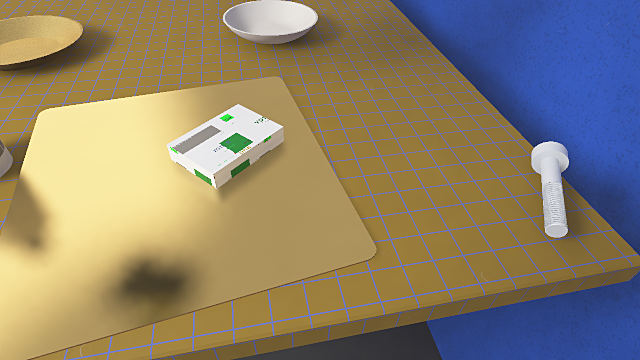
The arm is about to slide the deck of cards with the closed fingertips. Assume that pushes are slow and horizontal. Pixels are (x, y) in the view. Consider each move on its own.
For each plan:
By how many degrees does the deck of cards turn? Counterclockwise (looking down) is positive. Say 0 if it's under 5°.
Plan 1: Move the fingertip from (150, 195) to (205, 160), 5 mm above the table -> 0
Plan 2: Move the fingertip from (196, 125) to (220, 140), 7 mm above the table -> 0
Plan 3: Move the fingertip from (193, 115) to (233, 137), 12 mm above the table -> -21
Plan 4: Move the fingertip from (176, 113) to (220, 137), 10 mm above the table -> 0
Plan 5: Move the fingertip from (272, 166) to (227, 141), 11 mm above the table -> 0
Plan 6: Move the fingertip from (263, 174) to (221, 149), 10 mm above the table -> -27
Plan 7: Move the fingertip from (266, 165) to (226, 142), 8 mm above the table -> 0
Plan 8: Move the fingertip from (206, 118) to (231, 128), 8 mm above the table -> -25
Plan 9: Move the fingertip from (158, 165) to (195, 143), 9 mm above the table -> -21
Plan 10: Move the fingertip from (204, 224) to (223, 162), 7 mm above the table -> 0
